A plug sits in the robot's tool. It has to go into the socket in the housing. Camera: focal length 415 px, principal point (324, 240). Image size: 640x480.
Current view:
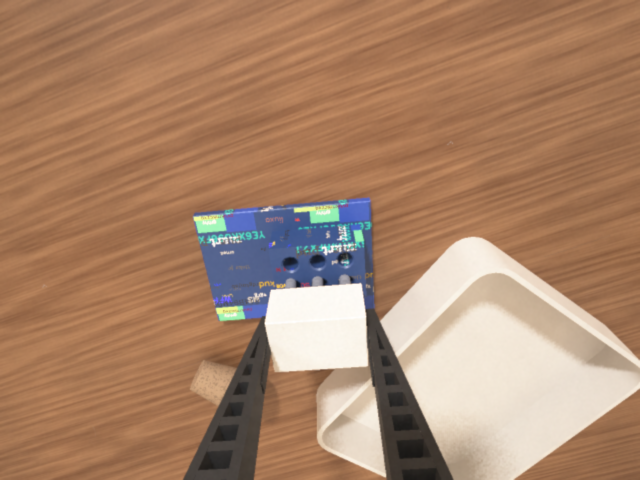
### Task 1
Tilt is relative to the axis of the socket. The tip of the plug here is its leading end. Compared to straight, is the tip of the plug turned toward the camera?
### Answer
Yes

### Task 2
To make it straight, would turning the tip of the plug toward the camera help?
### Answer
No

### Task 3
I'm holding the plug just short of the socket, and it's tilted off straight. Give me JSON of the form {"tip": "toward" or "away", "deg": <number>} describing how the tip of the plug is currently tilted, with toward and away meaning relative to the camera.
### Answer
{"tip": "toward", "deg": 2}

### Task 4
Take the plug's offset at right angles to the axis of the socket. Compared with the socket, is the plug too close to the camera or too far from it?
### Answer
Too far
